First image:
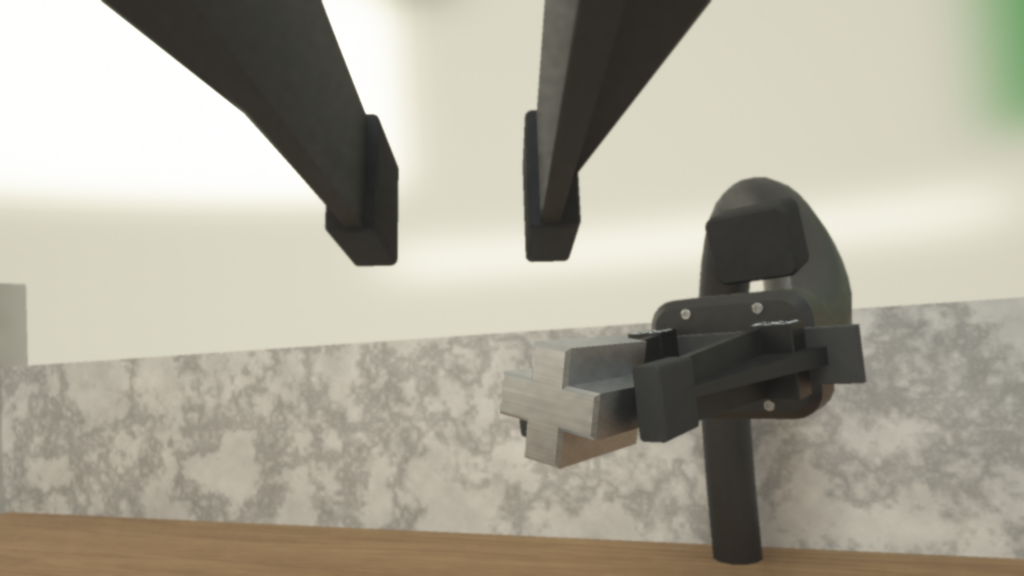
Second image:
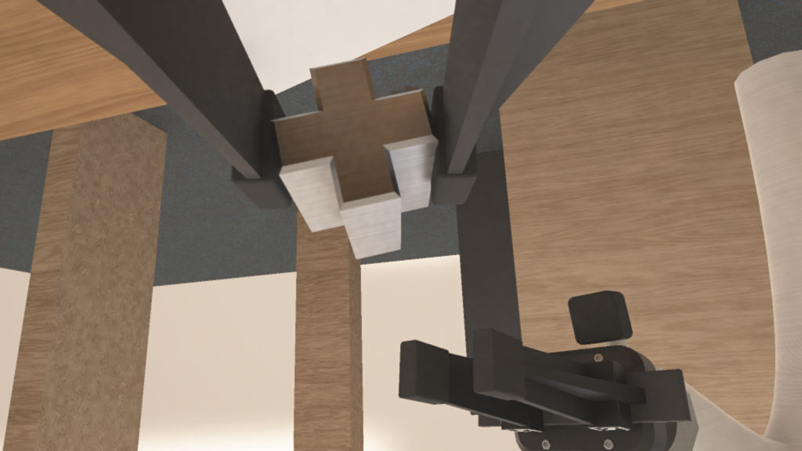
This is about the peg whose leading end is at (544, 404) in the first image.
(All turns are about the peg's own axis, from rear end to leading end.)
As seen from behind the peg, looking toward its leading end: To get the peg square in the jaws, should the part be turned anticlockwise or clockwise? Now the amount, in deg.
Clockwise, 12°
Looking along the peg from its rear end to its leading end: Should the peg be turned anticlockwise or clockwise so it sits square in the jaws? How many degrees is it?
Clockwise, 12°
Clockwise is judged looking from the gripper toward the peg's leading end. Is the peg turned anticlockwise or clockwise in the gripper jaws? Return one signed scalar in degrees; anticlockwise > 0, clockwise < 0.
12
